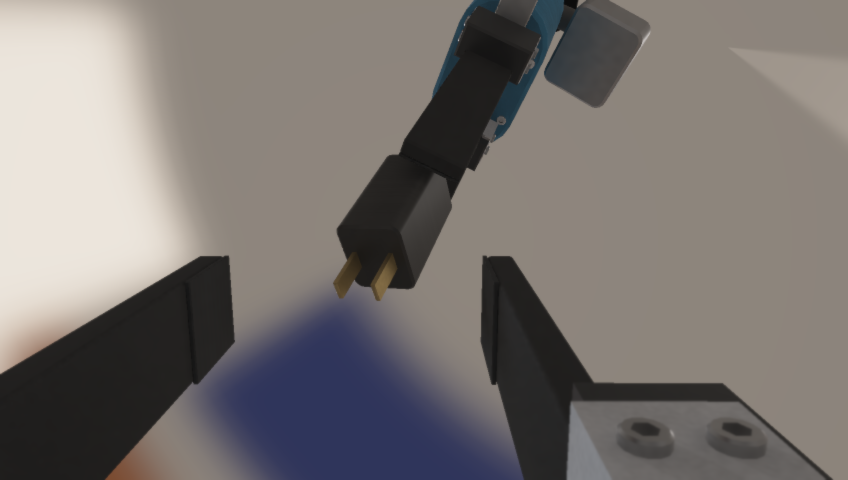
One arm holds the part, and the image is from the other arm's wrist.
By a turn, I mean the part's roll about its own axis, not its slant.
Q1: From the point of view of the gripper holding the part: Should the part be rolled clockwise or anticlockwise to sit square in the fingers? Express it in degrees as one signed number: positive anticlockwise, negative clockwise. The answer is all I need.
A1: 32
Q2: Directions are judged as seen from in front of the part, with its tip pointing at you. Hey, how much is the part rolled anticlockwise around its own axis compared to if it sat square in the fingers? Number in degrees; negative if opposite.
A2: 32
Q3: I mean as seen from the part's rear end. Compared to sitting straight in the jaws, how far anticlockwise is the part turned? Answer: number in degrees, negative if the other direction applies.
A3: -32
